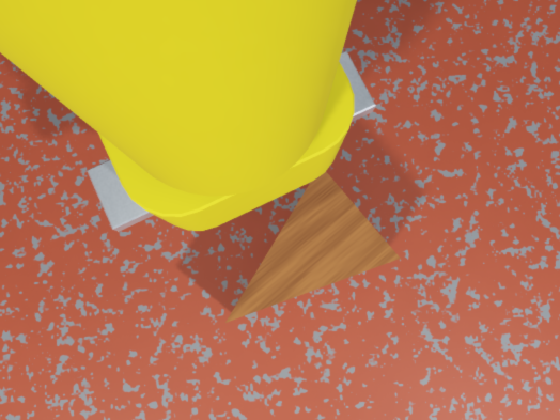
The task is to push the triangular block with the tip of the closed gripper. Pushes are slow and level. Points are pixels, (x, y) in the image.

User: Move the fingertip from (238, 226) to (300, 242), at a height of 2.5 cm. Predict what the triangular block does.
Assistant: It slides along with almost no turn.
